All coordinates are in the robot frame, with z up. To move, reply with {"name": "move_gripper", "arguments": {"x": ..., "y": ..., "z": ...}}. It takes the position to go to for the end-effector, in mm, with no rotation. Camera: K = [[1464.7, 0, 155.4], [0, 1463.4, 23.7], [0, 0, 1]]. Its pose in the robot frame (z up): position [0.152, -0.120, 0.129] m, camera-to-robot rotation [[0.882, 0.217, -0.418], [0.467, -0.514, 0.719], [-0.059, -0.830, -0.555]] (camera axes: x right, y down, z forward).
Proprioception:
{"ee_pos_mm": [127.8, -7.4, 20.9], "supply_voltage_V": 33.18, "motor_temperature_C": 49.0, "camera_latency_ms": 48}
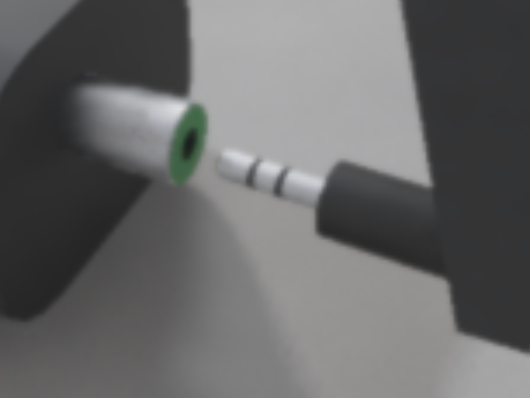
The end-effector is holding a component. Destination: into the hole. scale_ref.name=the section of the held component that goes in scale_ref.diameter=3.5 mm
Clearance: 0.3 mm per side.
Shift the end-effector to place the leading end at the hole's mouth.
{"name": "move_gripper", "arguments": {"x": 123.8, "y": -7.5, "z": 22.3}}
